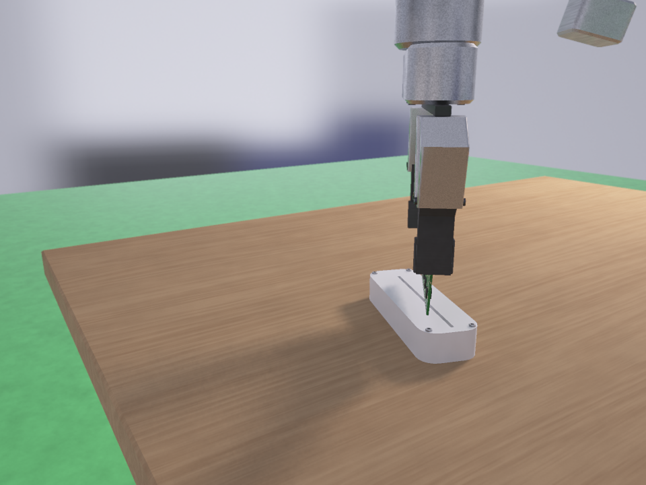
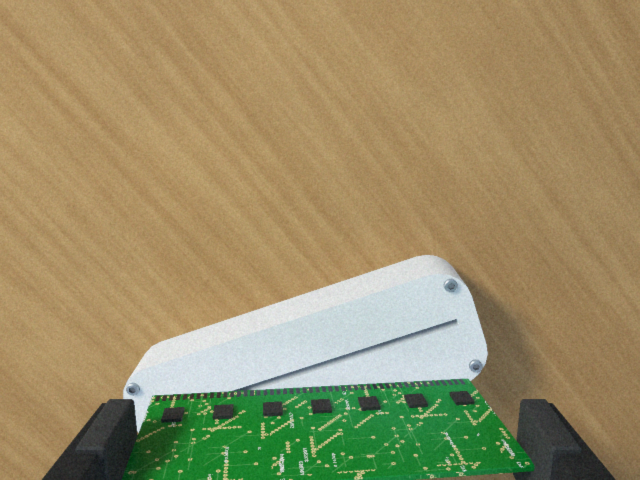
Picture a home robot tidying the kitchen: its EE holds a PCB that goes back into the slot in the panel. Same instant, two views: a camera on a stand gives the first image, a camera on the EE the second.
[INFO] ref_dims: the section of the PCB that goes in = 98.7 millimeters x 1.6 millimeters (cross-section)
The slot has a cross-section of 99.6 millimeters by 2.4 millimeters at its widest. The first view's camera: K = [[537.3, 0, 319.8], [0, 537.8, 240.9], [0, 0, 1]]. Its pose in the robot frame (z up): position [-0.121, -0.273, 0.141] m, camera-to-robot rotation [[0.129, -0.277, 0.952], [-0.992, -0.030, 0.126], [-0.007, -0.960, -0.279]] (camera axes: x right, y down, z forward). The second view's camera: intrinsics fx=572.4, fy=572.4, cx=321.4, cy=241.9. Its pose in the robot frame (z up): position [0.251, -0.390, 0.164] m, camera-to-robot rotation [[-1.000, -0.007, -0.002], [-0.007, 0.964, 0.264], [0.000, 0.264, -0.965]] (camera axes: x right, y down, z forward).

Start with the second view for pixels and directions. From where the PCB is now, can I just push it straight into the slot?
Not yet. Swing the PCB's tail end 6 deg left and 2 deg farther from the camera, pivoting on its leading end. Turn it 19 deg counterclockwise, as seen from its tail end. Then slide it straight in.
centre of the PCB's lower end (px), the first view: (423, 281)
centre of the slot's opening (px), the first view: (422, 298)
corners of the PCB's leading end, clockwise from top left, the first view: (419, 255), (421, 255), (428, 313), (425, 313)
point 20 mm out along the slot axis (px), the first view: (423, 273)
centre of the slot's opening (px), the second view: (314, 367)
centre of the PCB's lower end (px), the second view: (314, 388)
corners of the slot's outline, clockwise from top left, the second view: (181, 406), (451, 320), (453, 326), (184, 412)
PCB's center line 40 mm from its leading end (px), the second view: (330, 466)
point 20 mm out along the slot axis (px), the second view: (313, 399)
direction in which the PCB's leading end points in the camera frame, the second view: [-0.11, -0.23, 0.97]
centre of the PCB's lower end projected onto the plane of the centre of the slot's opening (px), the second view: (315, 367)
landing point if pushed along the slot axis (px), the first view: (422, 298)
